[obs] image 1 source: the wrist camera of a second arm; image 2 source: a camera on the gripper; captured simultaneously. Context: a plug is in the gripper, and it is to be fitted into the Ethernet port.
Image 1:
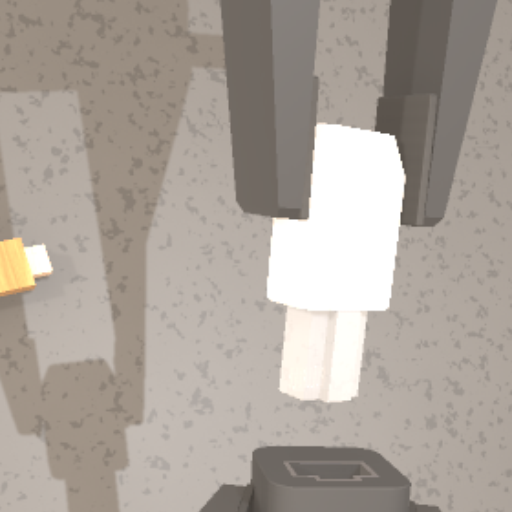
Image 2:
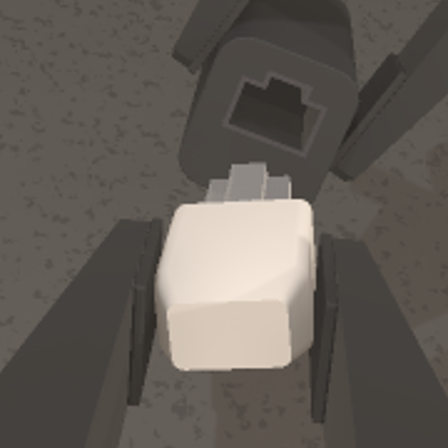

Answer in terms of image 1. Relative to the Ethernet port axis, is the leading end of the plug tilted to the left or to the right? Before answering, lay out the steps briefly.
Leading end at (318, 394)
30 mm back along its center line: (338, 211)
If it were straight, that would be at (330, 210)
The difference has a component of 7.8 px to the right
At about 6.27 px/mm, that's 7.8 / 6.27 = 1.2 mm
Its tail end leans asin(1.2 / 30) = 2° that way, so its leading end points to the left
=> left
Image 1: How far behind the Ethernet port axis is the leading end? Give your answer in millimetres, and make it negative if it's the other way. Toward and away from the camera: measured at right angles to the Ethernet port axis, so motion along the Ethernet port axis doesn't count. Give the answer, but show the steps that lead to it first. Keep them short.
Image 1: leading end at (318, 394), Ethernet port at (329, 469)
Image 2: leading end at (252, 198), Ethernet port at (274, 116)
Let g be the gap along the axis, d the offset away from image 1's camera, and s the offset to the right in image 1
s ≈ -2.8 mm
In image 1 it looks 12.3 mm out along the axis: 0.97 g + 0.26 d = 12.3
In image 2 it looks 12.1 mm out along the axis: 0.35 g + 0.8 d - 0.49 s = 12.1
Solving: g = 10.3 mm, d = 8.9 mm
=> 8.9
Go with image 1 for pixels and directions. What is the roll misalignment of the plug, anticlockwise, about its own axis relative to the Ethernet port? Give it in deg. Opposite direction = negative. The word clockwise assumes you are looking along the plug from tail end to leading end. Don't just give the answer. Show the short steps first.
Across its leading end, its midline runs from (290, 396) to (344, 393)
Matched to the Ethernet port, that would run from (284, 392) to (351, 396)
So it's rolled about 26° anticlockwise
=> 26
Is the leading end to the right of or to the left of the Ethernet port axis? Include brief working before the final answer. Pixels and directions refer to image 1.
Leading end at (318, 394), Ethernet port at (329, 469)
Gap along the axis ≈ 10.3 mm
Pushed straight in, it lands at (314, 454)
Its miss has a component of 16.7 px to the left
Scale that way ≈ 6.04 px/mm
Offset = 16.7 / 6.04 = 2.8 mm
=> left
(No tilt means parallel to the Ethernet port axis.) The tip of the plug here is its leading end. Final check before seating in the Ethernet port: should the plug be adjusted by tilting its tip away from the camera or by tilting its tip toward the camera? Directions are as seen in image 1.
It should be adjusted by tilting its tip 2° toward the camera.
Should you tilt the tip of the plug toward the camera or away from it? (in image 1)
toward
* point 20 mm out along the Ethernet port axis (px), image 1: (338, 345)
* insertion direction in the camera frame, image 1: [-0.06, 0.97, 0.23]
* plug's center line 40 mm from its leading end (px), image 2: (230, 326)
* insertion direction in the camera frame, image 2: [0.09, -0.40, 0.91]
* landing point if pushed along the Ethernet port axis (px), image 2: (255, 170)
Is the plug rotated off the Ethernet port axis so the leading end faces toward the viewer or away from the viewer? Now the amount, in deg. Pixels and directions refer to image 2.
away, 3°
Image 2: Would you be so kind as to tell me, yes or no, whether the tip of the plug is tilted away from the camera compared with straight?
Yes
